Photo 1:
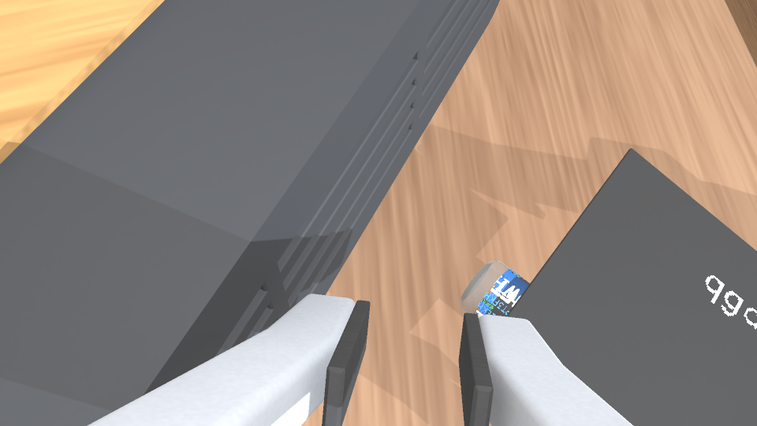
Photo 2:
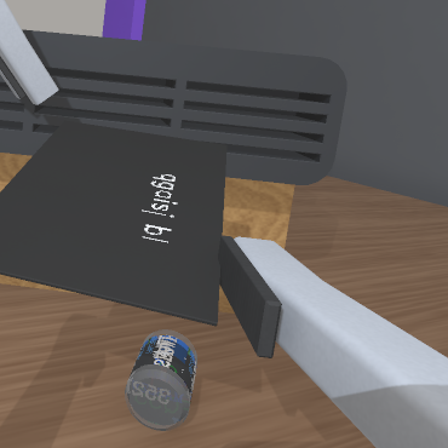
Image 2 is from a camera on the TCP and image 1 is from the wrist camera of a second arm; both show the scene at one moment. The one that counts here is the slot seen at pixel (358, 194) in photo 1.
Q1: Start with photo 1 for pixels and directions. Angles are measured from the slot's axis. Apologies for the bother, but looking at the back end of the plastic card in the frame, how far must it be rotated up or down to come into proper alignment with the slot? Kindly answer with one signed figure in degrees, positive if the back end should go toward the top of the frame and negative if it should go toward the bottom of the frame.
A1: +18°

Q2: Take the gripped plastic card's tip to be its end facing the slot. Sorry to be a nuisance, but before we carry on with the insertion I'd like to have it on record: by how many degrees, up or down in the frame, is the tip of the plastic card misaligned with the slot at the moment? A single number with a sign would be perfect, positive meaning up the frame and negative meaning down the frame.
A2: +18°

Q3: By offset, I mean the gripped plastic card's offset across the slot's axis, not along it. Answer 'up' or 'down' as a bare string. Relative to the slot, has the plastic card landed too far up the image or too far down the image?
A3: up

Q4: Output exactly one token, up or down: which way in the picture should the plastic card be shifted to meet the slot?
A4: down

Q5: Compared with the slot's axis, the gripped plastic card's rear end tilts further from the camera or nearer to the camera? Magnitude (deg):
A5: 7° further

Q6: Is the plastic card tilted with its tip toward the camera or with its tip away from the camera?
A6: It's tilted 7° with its tip toward the camera.

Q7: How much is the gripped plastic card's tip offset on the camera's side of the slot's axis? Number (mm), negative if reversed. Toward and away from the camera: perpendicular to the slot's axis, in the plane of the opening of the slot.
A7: -7.7
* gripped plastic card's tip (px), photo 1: [572, 227]
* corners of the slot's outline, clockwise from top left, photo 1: [414, 99], [414, 109], [290, 305], [288, 299]
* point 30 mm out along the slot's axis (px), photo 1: [488, 251]
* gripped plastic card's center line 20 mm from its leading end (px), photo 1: [647, 290]
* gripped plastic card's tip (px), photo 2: [142, 133]
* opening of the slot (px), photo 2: [101, 116]
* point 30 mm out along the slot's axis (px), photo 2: [101, 123]
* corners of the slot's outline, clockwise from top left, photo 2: [35, 105], [170, 119], [169, 127], [34, 113]
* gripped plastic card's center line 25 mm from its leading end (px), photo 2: [128, 163]
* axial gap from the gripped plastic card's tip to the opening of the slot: 43.5 mm
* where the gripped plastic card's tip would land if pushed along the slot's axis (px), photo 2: [135, 121]
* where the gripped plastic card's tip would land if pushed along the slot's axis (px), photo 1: [386, 149]

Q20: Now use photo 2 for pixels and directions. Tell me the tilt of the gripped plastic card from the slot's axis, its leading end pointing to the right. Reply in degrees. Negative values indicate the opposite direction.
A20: 13

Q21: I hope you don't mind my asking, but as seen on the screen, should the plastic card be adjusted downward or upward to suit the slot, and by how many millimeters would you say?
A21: Upward, 1.9 mm

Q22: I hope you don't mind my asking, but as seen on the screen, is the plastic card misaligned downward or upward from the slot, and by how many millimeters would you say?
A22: Downward, 1.9 mm
